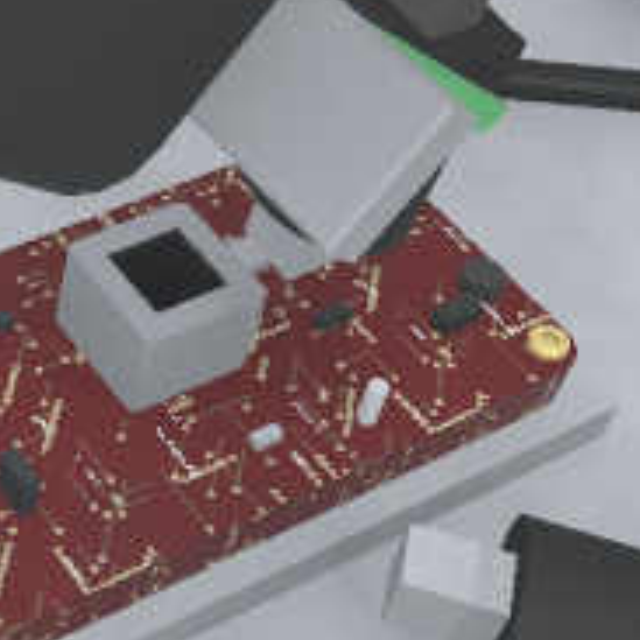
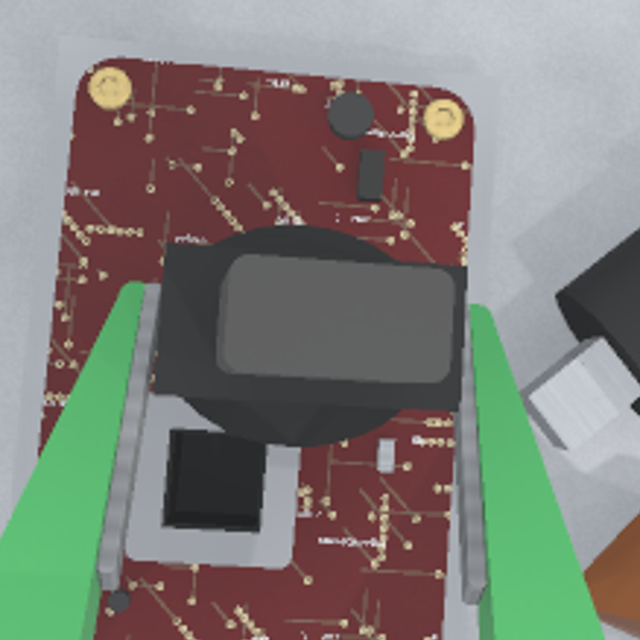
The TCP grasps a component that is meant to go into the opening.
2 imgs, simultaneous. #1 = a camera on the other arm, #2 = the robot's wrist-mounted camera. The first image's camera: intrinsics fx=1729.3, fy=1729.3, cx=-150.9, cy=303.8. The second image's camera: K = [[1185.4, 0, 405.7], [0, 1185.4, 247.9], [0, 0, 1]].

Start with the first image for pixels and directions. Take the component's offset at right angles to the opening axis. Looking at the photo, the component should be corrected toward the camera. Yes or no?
Yes
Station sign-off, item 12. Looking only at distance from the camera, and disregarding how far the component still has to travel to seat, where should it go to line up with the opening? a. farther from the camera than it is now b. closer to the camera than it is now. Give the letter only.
b
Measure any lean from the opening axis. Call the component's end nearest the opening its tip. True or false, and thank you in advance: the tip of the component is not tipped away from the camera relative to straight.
False
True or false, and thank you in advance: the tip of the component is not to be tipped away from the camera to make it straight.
True
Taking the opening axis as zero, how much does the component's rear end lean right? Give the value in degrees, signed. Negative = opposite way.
+4
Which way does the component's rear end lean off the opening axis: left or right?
Right
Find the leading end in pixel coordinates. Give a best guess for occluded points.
(293, 245)
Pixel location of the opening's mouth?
(167, 269)
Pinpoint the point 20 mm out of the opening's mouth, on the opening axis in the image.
(190, 178)
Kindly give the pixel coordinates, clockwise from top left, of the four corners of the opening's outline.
(111, 256), (176, 231), (223, 282), (157, 309)
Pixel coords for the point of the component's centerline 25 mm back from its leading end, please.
(341, 138)
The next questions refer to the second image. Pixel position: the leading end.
(270, 345)
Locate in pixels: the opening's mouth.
(215, 480)
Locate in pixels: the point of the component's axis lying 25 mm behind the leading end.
(286, 339)
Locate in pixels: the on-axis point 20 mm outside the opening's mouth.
(206, 493)
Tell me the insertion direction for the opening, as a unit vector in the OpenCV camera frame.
[-0.11, 0.11, 0.99]
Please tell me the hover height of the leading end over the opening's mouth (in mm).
2.2
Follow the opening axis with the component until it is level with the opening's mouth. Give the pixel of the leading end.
(270, 345)
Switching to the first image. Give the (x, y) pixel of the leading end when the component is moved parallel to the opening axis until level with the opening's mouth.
(289, 254)
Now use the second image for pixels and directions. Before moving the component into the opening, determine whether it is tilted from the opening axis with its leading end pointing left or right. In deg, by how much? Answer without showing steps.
5 degrees left
